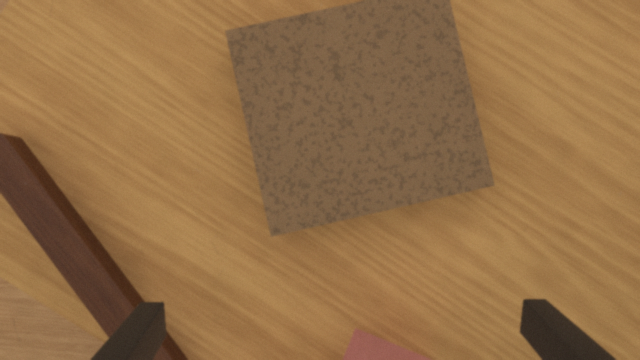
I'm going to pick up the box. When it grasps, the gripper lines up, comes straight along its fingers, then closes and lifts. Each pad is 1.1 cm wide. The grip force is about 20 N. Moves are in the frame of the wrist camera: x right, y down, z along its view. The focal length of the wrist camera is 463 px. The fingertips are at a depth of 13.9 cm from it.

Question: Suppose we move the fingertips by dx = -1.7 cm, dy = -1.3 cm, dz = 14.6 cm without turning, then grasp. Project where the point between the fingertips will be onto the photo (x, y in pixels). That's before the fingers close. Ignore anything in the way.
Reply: (304, 226)

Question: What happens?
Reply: It slips out as the fingers close.

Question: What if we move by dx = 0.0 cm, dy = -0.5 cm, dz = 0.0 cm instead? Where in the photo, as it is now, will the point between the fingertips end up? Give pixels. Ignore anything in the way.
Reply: (344, 300)
